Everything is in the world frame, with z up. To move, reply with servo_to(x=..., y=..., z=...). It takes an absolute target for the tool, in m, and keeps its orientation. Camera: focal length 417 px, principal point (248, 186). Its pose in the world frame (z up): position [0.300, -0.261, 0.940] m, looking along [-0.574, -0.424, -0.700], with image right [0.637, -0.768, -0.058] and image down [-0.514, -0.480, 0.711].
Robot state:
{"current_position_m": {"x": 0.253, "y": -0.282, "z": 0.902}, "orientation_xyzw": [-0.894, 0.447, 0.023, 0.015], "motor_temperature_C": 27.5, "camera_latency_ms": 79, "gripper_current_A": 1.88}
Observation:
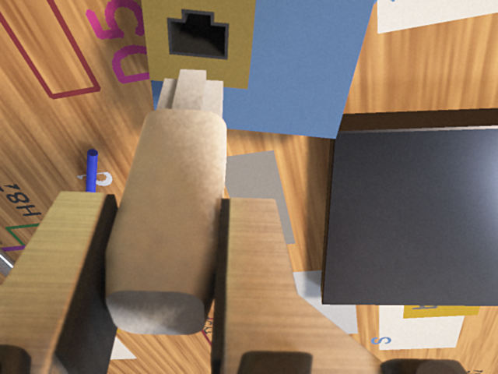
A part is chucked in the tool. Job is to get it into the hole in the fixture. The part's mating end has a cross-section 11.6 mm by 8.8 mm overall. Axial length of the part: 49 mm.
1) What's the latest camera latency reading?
79 ms

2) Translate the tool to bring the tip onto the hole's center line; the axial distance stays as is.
servo_to(x=0.255, y=-0.279, z=0.902)

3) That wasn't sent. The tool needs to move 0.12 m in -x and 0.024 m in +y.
servo_to(x=0.133, y=-0.258, z=0.902)
